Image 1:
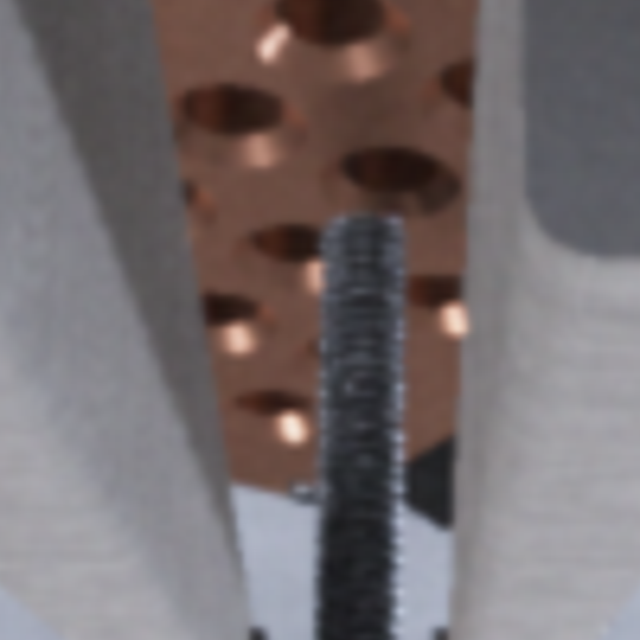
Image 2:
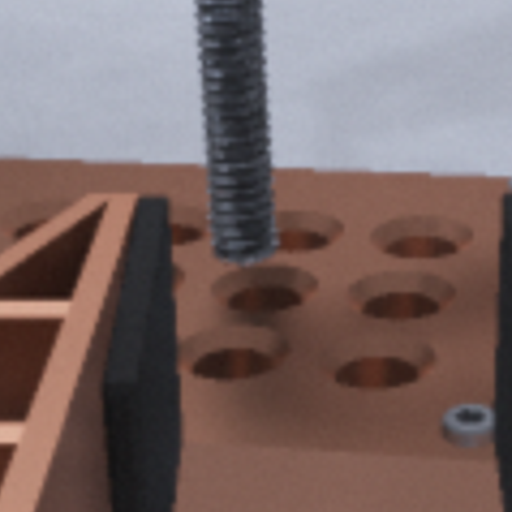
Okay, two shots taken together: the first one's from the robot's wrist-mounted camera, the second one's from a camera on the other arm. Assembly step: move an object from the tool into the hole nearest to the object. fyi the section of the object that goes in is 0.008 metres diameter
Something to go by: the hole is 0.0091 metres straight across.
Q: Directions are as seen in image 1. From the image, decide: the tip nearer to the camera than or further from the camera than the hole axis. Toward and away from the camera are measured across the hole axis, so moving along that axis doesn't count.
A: Further

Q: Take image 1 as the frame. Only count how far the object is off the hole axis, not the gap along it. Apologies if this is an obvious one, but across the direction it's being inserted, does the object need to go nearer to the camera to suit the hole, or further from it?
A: nearer

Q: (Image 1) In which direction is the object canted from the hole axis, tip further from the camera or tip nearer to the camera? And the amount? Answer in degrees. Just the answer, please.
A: 0 deg

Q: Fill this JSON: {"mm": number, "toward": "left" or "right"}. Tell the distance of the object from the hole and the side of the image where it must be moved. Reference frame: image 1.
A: {"mm": 2, "toward": "right"}

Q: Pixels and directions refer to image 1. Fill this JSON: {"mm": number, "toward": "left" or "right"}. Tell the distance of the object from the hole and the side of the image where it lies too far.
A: {"mm": 2, "toward": "left"}

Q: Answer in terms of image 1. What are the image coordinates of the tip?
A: (364, 231)

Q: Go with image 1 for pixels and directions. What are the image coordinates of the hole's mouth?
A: (389, 185)

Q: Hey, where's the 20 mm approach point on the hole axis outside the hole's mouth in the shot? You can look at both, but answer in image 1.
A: (387, 387)

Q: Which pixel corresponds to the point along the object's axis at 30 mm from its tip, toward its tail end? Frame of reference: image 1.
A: (359, 539)

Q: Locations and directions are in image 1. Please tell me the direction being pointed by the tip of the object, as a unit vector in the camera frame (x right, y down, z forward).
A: [0.00, -0.97, 0.23]

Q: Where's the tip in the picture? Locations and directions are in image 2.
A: (244, 252)

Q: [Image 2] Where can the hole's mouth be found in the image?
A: (264, 287)

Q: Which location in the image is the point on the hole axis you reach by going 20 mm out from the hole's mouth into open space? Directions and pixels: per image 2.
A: (254, 128)

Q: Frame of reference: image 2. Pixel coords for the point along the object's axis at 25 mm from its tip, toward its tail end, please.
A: (231, 50)

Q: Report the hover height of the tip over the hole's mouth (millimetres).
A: 4 mm

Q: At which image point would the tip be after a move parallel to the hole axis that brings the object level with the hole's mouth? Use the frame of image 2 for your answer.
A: (246, 282)

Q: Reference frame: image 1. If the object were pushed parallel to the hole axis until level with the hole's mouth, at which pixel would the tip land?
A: (364, 193)
